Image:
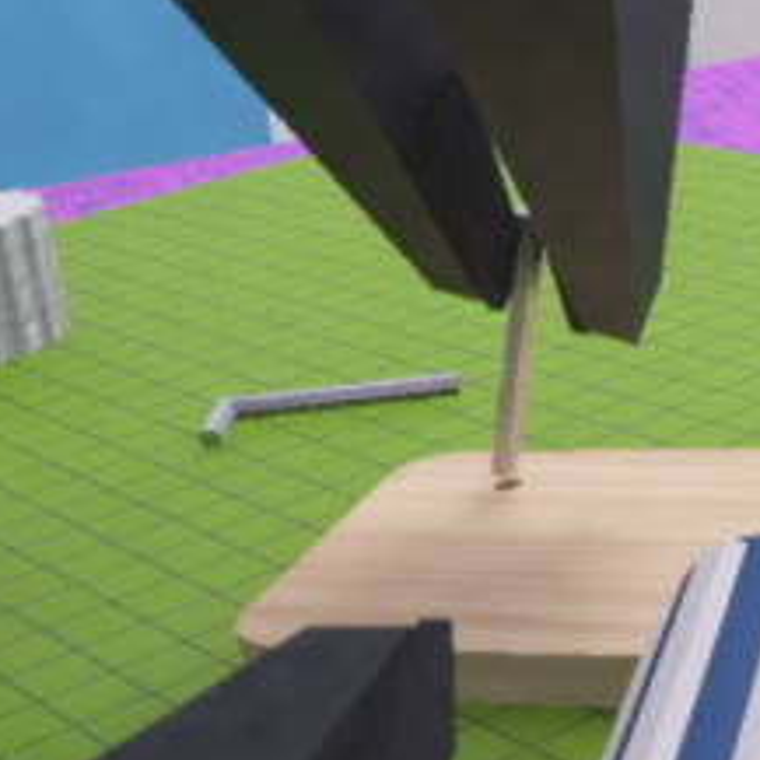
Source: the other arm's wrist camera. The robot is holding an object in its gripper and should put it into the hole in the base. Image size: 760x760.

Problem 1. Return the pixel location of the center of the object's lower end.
[502, 471]
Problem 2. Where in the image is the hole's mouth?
[508, 483]
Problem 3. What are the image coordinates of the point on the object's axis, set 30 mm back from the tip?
[530, 247]
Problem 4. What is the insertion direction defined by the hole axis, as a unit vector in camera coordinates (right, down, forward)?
[0.10, 0.95, 0.29]
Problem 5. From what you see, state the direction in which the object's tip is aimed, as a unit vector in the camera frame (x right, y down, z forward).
[-0.16, 0.89, 0.43]
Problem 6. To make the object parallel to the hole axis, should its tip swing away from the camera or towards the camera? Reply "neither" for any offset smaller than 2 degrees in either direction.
Towards
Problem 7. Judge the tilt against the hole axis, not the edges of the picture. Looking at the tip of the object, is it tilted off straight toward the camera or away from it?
Away
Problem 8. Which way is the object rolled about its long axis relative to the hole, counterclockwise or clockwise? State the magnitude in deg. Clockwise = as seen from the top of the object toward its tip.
Can't tell exactly from this view: probably between 39 degrees clockwise and 19 degrees counterclockwise. I'd look again from closer, or from another side.
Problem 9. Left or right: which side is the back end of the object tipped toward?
Right
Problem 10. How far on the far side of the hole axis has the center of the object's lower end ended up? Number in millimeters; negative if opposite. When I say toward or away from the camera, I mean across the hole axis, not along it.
-1
